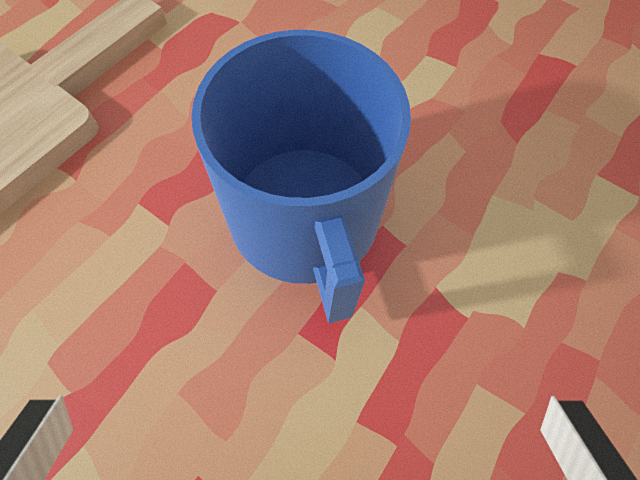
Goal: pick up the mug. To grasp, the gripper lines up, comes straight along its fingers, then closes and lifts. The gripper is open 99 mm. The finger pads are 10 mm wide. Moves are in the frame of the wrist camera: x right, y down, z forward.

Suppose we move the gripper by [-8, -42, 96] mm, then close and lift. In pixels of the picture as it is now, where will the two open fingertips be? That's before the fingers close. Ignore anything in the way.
[176, 223] and [412, 226]

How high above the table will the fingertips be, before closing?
66 mm

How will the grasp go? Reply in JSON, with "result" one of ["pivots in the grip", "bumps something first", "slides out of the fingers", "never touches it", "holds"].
{"result": "holds"}
